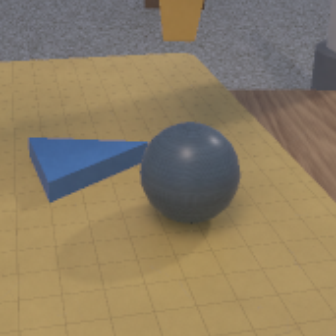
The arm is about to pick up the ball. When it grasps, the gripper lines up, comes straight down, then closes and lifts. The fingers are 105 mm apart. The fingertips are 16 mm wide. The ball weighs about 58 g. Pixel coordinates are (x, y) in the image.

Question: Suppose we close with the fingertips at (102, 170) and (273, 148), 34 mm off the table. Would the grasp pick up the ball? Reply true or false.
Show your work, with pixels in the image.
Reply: Way in: clear.
The fingers overlap it by 23 mm from their tips.
Width at the pads: 54 mm
Once gripped, the pads press on it about 10° from head-on.
Weight: about 58 g
Center of mass: (189, 172), 5 mm horizontally from the middle of where it's gripped
The pads can hold that.
Answer: true
